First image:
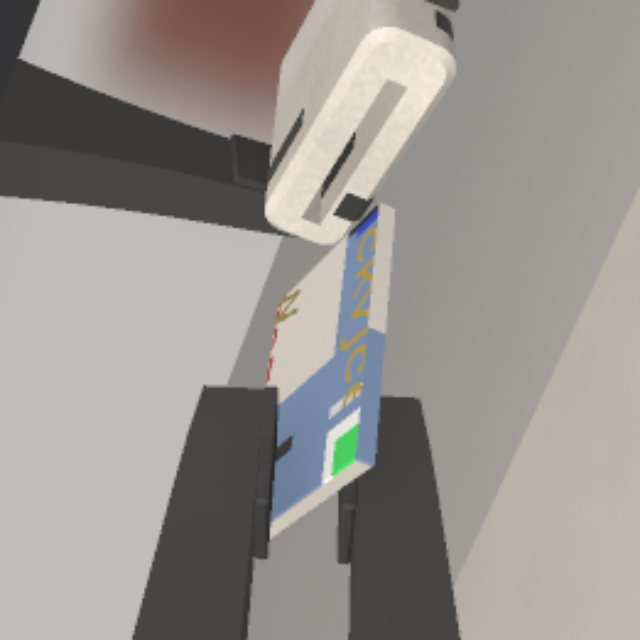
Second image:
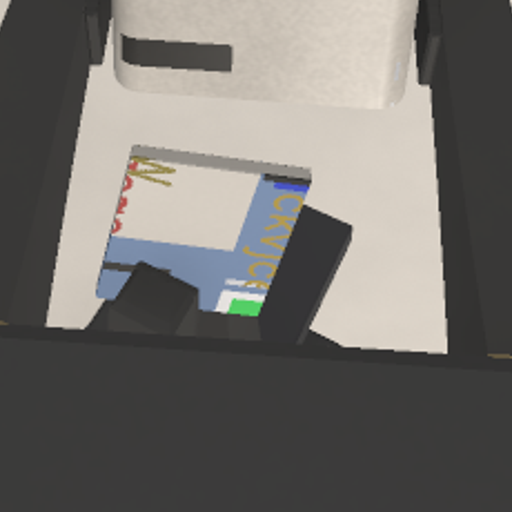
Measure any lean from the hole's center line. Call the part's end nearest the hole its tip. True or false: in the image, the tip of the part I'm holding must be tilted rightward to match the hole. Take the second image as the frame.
False
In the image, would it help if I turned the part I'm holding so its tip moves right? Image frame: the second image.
No
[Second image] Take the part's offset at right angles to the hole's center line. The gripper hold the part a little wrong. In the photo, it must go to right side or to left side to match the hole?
Right side
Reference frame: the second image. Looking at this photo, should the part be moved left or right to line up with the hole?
It should be moved right.
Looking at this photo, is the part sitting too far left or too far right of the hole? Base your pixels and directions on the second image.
It's sitting too far left.
